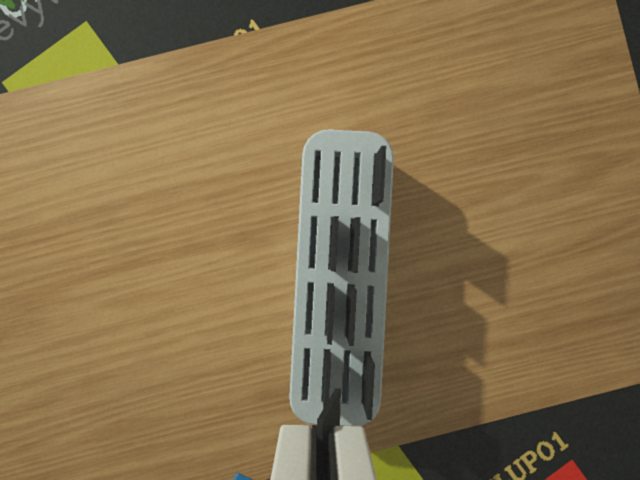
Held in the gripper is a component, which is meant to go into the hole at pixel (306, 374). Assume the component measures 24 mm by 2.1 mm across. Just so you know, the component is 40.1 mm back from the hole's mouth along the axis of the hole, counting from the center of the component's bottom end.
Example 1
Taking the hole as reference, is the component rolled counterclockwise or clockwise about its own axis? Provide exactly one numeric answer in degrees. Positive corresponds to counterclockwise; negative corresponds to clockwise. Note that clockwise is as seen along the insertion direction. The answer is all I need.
2

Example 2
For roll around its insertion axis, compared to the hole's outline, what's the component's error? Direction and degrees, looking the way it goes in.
Counterclockwise 2°

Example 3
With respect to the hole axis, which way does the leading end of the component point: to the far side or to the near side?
Far side

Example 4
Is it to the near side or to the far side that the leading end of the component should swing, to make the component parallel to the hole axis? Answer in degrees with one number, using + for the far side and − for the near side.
-2

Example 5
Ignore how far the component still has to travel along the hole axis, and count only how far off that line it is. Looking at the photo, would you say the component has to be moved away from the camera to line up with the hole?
No

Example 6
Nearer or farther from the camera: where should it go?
nearer
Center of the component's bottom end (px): x=337, y=420
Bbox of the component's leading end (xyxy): [334, 387, 341, 452]
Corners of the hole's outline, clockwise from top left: x=304, y=348, x=310, y=348, x=307, y=401, x=301, y=400
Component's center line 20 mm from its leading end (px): x=326, y=442
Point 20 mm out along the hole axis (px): x=305, y=389
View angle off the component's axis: 23 degrees
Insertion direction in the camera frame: [-0.01, 0.00, 1.00]
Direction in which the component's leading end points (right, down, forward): [0.22, 0.03, 0.98]
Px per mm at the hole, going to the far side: 2.1
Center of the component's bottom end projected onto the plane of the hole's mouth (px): x=333, y=385
